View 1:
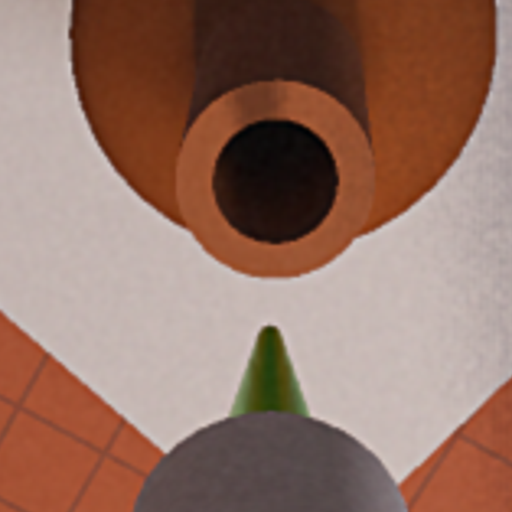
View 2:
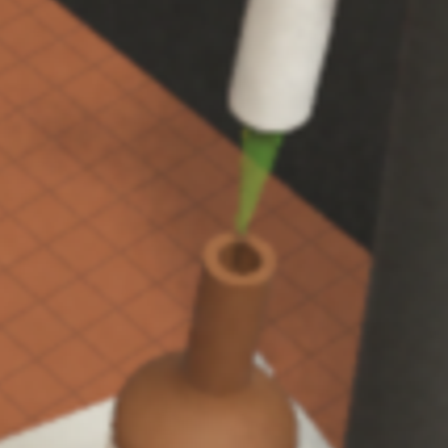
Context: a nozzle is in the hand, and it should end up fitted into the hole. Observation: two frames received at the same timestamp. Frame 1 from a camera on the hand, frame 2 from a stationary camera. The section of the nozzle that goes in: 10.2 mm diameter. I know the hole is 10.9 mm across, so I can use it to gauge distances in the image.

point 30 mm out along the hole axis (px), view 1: (270, 282)
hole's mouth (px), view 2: (239, 258)
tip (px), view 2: (240, 229)
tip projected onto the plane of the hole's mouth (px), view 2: (230, 281)
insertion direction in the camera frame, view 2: [0.01, 0.64, 0.77]
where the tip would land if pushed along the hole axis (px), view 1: (272, 272)
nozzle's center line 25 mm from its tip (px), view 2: (257, 154)
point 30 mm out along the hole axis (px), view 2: (257, 171)
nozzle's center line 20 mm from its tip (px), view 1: (269, 423)
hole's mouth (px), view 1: (275, 182)
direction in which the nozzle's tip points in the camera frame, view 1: [0.04, -0.45, 0.89]
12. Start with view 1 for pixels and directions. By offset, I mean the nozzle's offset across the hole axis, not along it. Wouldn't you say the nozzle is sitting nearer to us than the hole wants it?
No
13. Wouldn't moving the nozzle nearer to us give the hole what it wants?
Yes
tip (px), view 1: (269, 337)
